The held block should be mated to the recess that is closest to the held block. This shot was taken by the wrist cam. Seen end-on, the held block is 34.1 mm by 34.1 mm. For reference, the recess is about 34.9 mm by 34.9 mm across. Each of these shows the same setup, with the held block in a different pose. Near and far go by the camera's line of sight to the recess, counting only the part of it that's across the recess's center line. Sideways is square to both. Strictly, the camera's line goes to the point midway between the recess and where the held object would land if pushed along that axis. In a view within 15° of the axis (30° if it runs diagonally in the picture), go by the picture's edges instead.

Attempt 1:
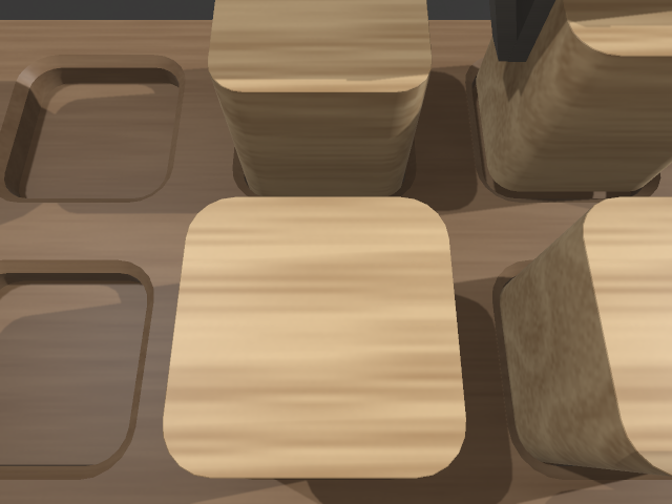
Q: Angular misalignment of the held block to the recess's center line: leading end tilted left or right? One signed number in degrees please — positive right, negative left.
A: 0
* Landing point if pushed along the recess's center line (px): (558, 123)
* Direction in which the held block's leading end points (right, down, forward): [0.00, 0.37, 0.93]

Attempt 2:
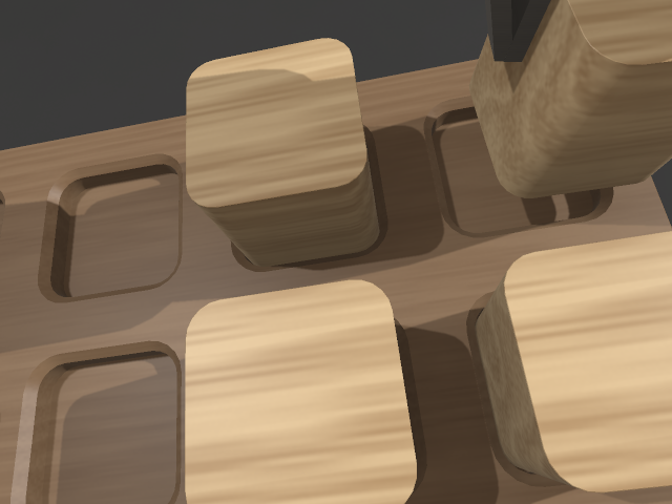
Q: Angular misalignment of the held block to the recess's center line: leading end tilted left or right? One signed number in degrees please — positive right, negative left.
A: -7
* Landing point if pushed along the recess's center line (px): (546, 148)
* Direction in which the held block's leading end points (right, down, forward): [0.00, 0.37, 0.93]

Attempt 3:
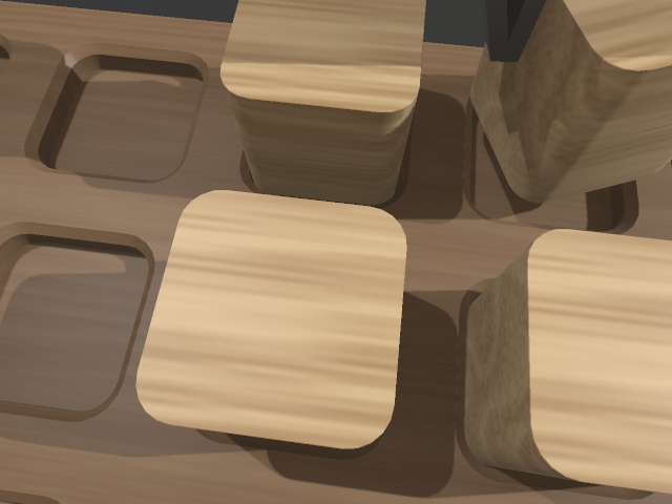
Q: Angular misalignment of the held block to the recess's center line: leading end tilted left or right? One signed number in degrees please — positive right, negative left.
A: 2
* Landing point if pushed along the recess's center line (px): (548, 144)
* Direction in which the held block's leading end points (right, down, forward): [0.04, 0.37, 0.93]

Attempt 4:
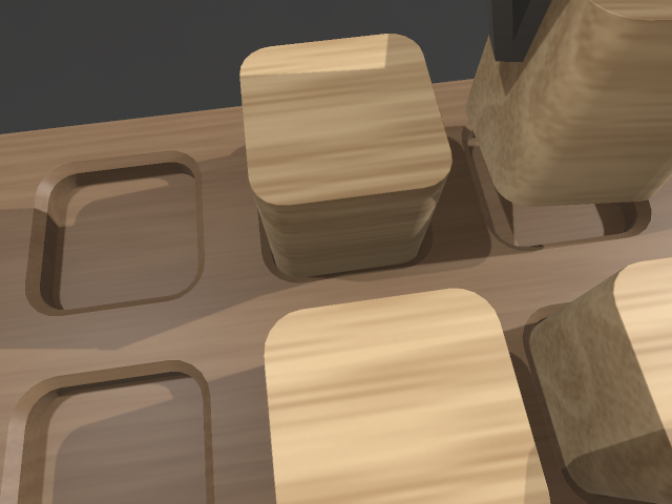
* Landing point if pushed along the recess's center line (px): (533, 173)
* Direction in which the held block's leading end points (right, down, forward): [-0.05, 0.56, 0.83]

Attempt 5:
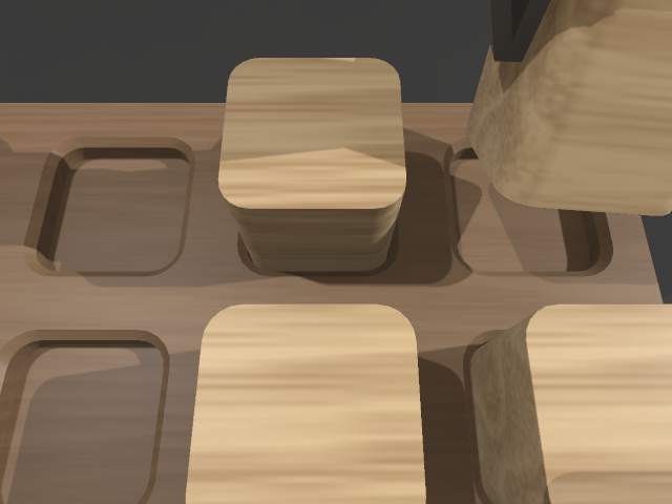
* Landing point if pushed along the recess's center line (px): (521, 210)
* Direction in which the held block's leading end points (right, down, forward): [-0.10, 0.78, 0.62]
